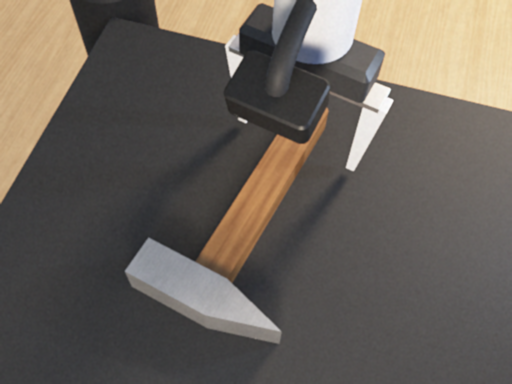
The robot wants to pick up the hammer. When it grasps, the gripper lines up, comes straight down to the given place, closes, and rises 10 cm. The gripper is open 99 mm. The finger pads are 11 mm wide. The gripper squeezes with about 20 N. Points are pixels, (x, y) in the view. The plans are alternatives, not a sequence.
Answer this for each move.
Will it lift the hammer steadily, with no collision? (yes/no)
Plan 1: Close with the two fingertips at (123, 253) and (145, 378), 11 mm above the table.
no
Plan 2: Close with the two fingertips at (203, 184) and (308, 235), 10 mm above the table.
no
